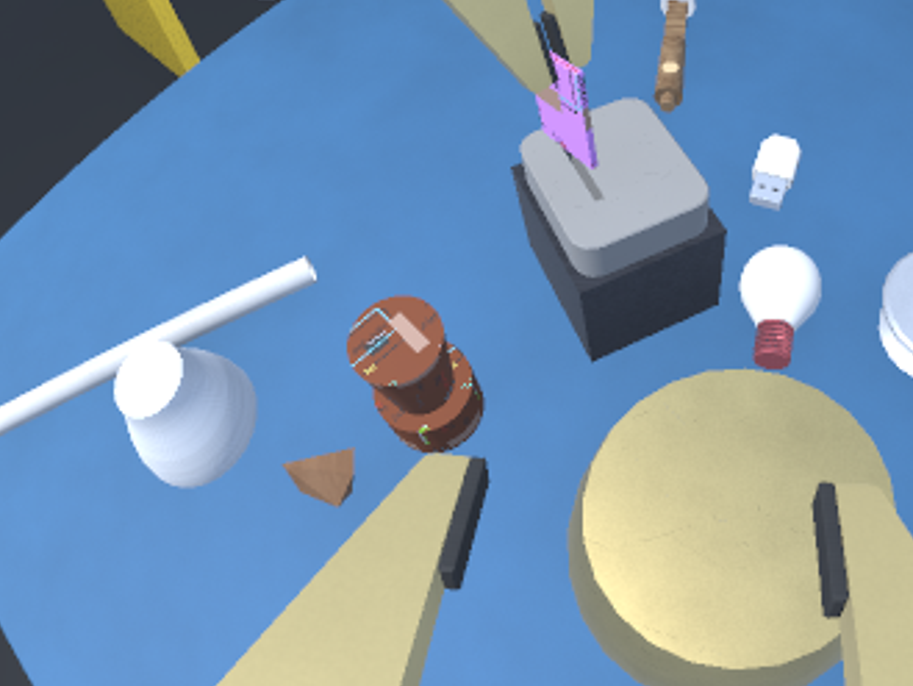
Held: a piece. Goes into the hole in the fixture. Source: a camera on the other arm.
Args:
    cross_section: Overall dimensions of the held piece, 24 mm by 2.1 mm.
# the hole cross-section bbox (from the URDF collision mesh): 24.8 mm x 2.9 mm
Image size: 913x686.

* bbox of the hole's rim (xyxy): [560, 141, 604, 201]
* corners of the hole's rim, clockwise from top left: (560, 145), (569, 141), (604, 197), (595, 201)
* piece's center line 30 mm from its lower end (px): (553, 61)

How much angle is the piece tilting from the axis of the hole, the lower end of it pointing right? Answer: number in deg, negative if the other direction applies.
2
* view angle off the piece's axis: 51°
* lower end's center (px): (570, 149)
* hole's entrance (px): (581, 170)
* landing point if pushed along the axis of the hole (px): (572, 165)
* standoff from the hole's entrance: 7.0 mm

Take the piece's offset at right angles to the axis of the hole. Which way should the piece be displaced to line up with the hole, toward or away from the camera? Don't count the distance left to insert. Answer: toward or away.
toward

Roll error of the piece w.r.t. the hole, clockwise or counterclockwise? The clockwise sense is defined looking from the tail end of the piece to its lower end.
counterclockwise

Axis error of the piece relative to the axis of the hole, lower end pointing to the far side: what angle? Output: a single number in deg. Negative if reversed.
-7

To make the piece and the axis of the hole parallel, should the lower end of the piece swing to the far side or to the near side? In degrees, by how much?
far side, 7°
